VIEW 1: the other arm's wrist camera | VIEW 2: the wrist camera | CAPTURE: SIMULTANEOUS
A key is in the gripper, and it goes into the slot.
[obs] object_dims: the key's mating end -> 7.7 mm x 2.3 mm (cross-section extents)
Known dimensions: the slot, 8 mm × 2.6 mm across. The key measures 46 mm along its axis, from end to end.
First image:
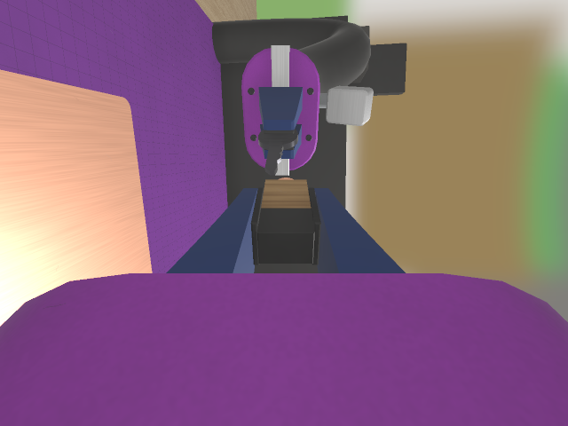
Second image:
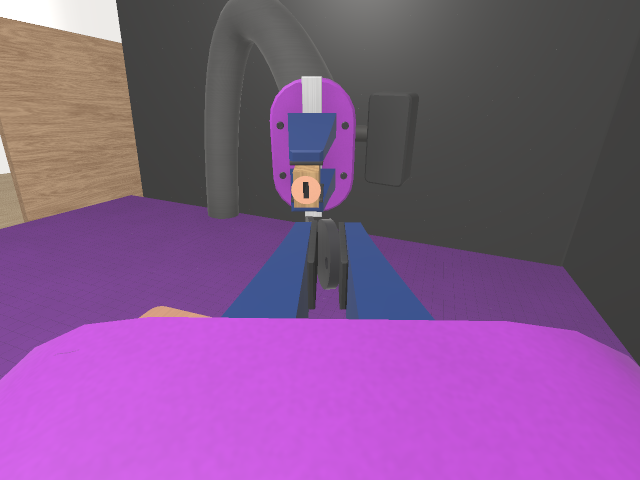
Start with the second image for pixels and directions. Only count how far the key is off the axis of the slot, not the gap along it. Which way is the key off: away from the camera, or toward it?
away

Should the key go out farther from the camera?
No

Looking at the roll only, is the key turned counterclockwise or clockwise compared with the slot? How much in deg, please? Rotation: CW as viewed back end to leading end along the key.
3° clockwise

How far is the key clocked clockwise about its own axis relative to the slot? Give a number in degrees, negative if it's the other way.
3

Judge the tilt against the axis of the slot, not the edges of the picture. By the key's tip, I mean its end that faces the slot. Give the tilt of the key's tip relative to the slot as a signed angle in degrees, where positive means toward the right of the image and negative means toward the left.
-13°

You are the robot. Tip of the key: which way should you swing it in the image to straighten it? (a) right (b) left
a

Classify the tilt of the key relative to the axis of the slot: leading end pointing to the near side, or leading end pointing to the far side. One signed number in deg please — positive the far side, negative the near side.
6
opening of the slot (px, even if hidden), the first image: (286, 192)
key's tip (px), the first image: (272, 173)
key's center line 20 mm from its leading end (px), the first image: (276, 151)
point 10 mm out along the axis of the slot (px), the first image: (286, 183)
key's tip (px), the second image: (308, 218)
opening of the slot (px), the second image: (306, 190)
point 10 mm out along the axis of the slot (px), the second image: (304, 197)
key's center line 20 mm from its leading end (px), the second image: (317, 236)
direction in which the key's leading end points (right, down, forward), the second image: [-0.21, -0.37, 0.90]
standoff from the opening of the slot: 18 mm
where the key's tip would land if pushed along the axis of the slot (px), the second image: (310, 203)
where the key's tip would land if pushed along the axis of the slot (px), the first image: (270, 188)

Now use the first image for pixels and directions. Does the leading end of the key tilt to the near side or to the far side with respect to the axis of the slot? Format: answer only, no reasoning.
far side

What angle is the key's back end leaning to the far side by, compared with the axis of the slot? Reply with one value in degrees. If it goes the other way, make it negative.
-14
